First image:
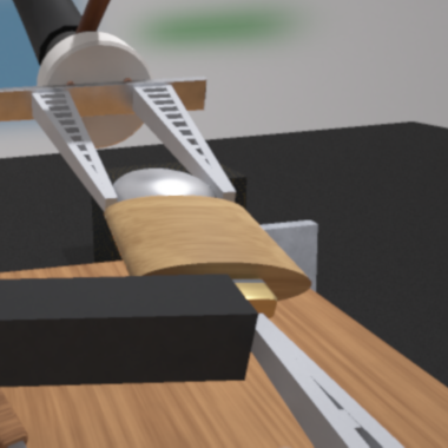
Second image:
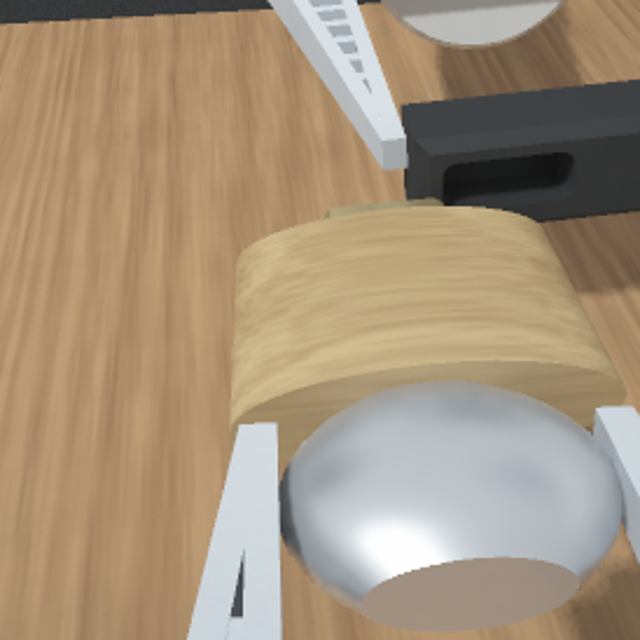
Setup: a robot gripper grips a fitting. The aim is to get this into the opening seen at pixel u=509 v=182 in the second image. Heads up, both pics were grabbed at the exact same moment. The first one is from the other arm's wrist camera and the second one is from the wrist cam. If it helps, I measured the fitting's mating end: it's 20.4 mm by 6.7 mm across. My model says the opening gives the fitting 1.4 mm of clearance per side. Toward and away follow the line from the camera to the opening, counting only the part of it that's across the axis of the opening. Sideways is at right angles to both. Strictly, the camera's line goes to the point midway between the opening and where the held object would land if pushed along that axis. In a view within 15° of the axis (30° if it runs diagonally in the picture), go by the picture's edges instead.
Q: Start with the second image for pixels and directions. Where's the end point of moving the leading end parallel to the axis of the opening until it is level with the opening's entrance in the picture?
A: (383, 217)
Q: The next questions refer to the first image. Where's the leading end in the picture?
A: (238, 308)
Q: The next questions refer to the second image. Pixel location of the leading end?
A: (383, 219)
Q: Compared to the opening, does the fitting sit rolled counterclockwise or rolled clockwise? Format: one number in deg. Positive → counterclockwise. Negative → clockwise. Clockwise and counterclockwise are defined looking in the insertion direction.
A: 0
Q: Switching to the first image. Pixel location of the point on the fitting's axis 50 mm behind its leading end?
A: (171, 208)
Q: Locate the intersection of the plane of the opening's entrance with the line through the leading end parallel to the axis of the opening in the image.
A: (239, 310)
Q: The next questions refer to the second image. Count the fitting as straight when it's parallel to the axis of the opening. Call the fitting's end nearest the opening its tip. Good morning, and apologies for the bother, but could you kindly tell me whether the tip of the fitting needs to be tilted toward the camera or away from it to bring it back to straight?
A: Toward
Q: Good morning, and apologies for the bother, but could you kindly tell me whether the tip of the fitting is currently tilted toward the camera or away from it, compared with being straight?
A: Away
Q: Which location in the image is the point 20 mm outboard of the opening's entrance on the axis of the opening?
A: (546, 248)
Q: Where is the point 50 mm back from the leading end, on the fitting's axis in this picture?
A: (433, 434)
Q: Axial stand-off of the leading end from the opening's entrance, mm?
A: 0.5 mm
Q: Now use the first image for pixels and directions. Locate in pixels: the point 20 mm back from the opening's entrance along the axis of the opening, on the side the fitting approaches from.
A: (133, 252)
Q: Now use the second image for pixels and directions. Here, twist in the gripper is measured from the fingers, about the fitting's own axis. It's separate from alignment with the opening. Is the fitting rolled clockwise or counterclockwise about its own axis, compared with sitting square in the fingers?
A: Counterclockwise
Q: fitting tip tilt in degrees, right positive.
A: 2
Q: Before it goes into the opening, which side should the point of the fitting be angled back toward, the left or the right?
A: It should be angled back toward the left.
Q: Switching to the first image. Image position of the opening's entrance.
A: (158, 298)
